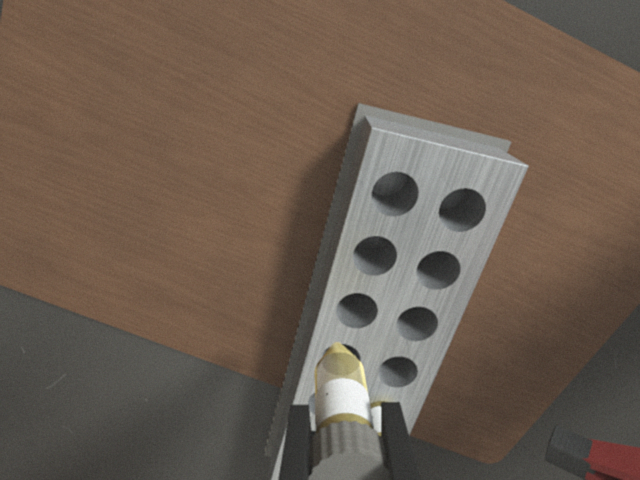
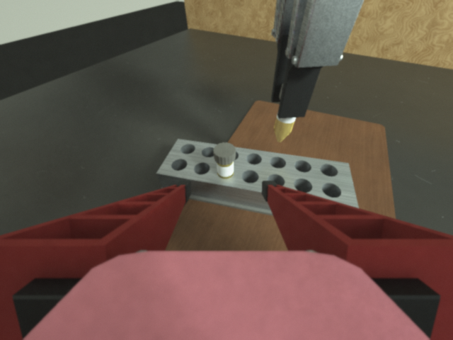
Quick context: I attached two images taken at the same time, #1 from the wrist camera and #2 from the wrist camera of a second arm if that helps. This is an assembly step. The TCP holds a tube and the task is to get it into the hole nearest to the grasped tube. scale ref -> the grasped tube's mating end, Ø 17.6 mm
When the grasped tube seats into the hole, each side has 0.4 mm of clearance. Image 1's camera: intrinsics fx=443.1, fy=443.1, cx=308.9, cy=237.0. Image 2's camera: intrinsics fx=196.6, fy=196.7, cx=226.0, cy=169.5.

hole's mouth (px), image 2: [277, 162]
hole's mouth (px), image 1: [356, 311]
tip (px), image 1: [336, 346]
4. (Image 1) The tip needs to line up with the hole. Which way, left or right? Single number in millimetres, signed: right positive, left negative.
9.5
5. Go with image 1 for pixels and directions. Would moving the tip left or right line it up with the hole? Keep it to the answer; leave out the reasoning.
right
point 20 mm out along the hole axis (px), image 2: [280, 149]
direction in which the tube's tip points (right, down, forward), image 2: [-0.01, 0.64, 0.77]
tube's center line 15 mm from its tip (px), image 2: [282, 129]
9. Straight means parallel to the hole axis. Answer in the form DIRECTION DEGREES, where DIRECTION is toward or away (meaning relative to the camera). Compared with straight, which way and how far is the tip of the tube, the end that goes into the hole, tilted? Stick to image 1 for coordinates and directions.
away 2.1
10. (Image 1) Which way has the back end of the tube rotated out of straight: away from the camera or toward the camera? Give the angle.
Toward the camera, 2.1°
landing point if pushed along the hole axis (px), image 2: [275, 156]
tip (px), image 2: [279, 140]
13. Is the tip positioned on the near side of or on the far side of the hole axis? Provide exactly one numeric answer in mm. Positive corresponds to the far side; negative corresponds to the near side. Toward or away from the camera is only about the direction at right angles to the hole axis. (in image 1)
0.1
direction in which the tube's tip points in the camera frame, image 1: [0.00, -0.36, 0.93]
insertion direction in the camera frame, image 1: [0.04, -0.40, 0.92]
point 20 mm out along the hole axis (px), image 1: [360, 338]
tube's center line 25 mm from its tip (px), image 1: [340, 390]
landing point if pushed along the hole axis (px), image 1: [335, 312]
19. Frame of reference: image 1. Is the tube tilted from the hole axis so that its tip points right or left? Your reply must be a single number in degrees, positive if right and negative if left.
-2.2
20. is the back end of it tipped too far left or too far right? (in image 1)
right
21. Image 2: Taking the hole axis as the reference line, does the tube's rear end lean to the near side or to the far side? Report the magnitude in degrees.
1.2° to the near side
